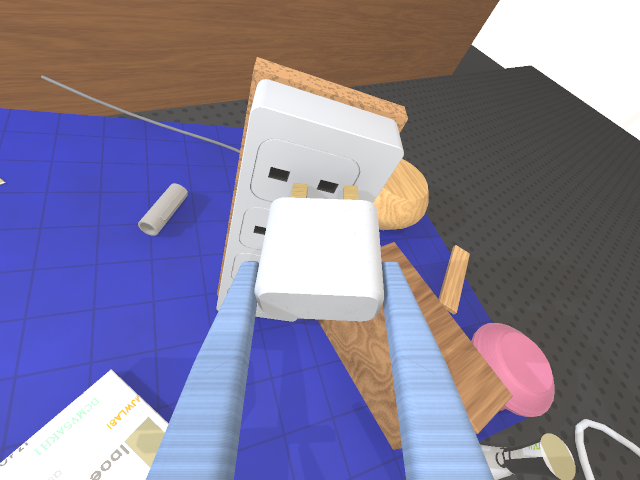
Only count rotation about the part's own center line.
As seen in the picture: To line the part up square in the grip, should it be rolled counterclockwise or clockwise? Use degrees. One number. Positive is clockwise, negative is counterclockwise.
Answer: 0.0
